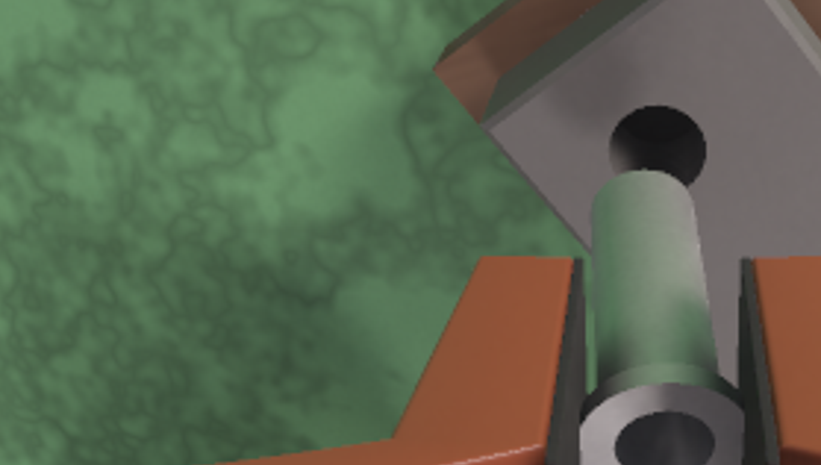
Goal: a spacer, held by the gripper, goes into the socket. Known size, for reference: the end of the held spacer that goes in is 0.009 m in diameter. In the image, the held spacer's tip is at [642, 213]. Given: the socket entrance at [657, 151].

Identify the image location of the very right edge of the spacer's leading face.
[693, 212]

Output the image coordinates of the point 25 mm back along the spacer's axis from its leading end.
[661, 413]

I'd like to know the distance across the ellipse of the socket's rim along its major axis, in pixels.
98 px

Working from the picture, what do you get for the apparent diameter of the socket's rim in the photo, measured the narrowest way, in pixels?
91 px

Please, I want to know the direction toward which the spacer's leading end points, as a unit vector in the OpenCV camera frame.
[-0.07, -0.45, 0.89]

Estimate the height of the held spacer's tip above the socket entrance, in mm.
10.2 mm

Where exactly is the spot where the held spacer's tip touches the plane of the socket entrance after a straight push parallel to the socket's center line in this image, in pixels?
[643, 169]

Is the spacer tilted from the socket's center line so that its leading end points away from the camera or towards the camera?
towards

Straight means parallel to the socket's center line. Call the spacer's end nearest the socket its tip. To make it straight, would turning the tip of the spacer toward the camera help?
No

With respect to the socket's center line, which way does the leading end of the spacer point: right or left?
left

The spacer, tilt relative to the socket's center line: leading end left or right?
left

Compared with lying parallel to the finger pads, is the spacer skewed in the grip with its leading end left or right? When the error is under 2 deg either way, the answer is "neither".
left

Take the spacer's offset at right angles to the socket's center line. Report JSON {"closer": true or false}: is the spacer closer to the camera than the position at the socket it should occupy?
{"closer": false}

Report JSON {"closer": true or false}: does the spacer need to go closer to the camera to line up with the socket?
{"closer": true}
